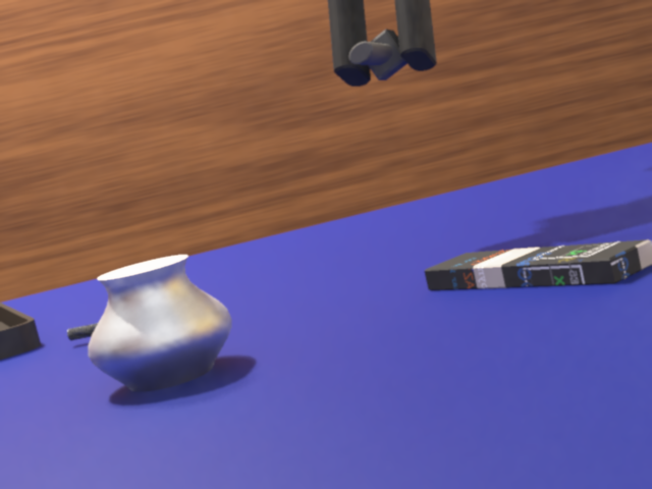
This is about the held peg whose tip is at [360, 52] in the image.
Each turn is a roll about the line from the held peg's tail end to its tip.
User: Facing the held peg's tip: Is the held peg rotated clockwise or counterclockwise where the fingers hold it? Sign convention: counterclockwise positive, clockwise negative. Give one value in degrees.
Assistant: 24
